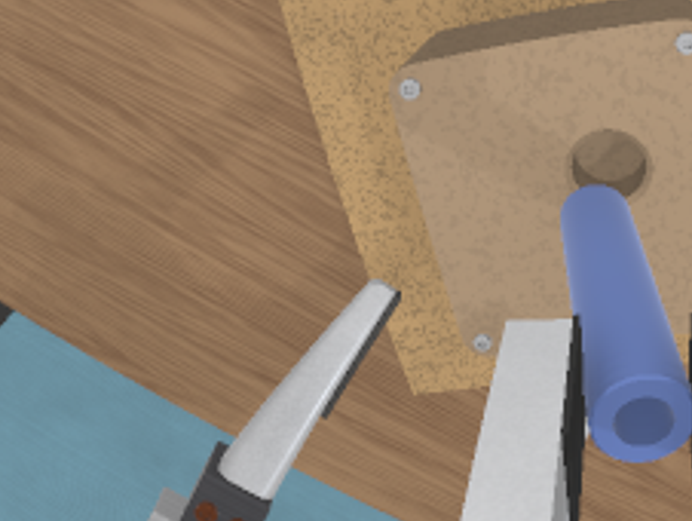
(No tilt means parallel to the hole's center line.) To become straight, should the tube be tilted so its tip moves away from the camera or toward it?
It should be tilted so its tip moves toward the camera.
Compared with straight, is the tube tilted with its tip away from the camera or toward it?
It's tilted with its tip away from the camera.
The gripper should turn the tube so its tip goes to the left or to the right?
So the tip goes to the right.
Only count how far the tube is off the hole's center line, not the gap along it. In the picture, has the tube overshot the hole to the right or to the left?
It has overshot to the left.
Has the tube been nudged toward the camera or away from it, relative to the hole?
Away from it
